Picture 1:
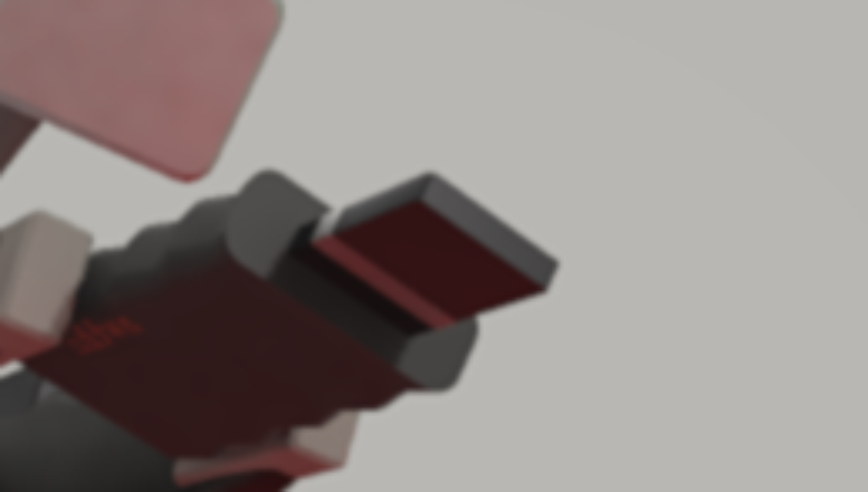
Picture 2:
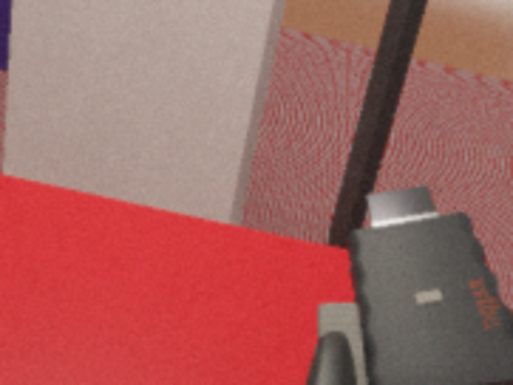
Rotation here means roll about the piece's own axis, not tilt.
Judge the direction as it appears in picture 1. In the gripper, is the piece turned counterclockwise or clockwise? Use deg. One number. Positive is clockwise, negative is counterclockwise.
9.1

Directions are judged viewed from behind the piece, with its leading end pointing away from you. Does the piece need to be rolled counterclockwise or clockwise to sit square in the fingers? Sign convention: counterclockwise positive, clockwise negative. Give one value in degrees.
-9.1

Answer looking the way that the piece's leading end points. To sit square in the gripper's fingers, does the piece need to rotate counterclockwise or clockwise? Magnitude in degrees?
clockwise, 9.1°

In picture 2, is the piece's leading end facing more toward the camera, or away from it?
away

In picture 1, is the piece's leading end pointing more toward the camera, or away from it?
toward
